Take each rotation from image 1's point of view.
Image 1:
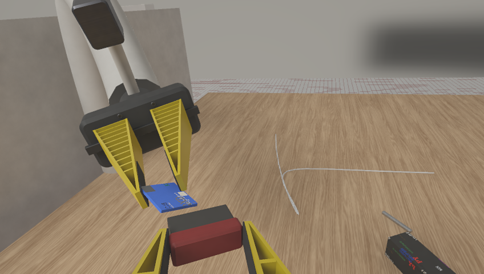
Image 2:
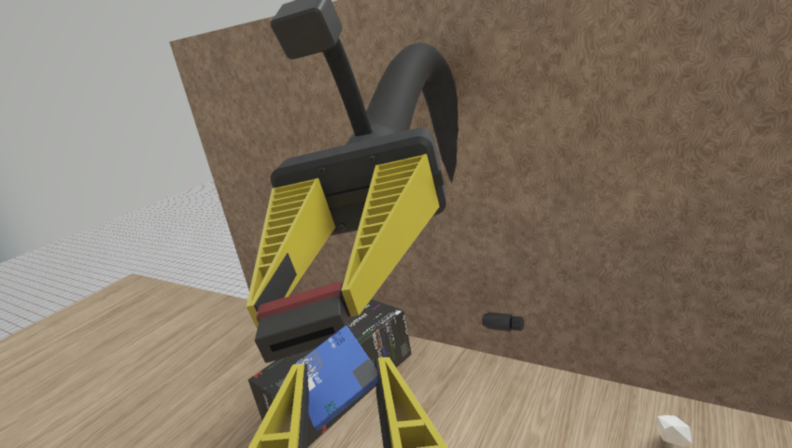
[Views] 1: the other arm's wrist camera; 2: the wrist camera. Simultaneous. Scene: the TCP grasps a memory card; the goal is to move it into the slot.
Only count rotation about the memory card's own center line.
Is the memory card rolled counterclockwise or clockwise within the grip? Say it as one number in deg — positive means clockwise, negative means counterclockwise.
30
